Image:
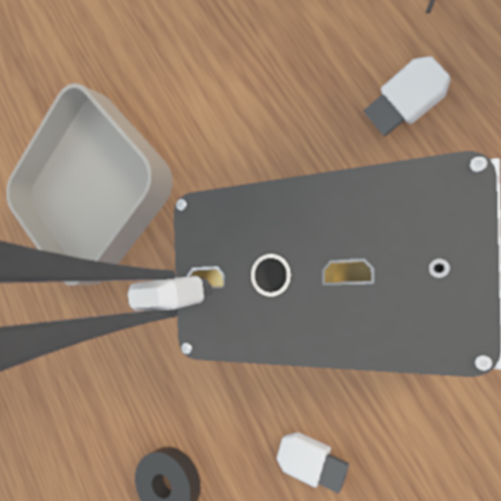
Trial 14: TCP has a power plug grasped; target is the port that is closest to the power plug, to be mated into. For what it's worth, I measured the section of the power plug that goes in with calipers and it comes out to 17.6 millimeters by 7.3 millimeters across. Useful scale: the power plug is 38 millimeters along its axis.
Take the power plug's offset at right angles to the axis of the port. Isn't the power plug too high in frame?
No

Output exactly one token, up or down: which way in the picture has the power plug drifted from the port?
down

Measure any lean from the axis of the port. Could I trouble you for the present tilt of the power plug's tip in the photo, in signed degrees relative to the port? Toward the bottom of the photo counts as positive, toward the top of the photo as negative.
-5°

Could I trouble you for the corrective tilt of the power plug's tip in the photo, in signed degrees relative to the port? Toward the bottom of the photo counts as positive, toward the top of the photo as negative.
+5°

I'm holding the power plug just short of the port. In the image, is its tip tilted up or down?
Up
